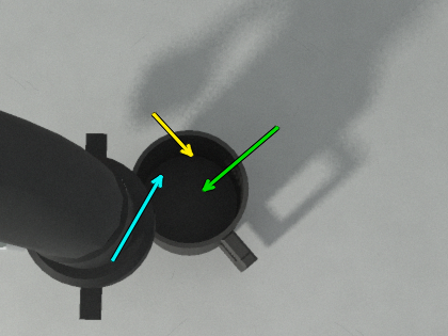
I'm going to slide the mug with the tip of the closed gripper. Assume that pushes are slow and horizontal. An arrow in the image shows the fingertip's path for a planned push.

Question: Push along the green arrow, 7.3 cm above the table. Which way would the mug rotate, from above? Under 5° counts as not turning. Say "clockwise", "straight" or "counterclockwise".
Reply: straight
